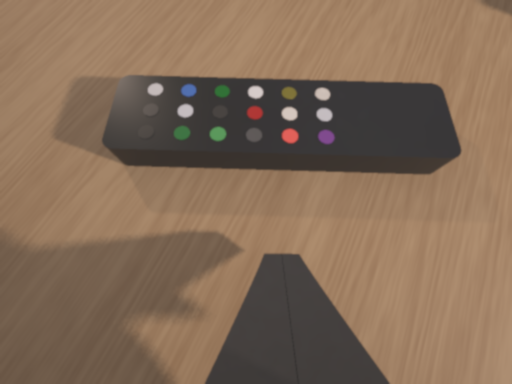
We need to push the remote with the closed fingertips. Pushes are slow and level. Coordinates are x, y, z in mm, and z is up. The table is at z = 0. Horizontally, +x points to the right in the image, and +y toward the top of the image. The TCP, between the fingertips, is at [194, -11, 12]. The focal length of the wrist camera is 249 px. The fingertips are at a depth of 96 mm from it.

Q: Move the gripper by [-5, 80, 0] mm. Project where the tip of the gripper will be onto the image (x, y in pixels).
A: [264, 94]

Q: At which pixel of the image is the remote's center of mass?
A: [279, 124]

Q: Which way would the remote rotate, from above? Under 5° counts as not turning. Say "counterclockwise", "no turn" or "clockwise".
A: clockwise
